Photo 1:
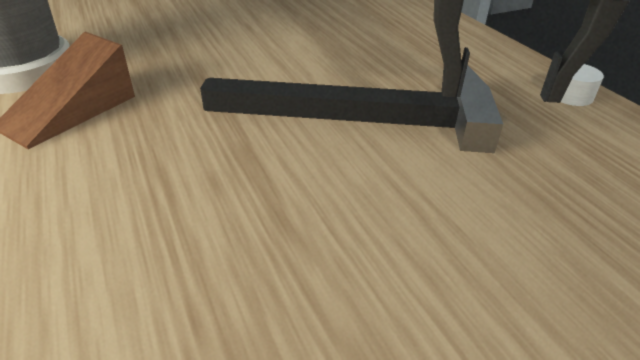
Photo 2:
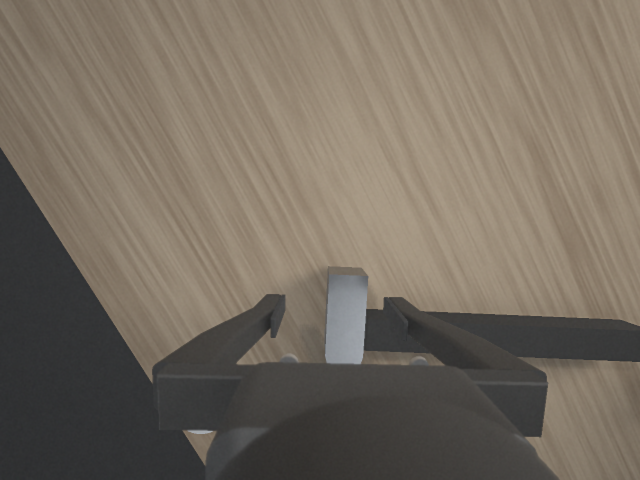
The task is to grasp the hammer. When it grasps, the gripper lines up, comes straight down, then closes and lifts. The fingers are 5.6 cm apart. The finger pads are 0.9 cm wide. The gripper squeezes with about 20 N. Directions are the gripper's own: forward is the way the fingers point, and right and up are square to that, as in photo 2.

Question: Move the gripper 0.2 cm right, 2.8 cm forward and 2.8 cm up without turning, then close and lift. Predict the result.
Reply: The fingers miss it, and close on air.
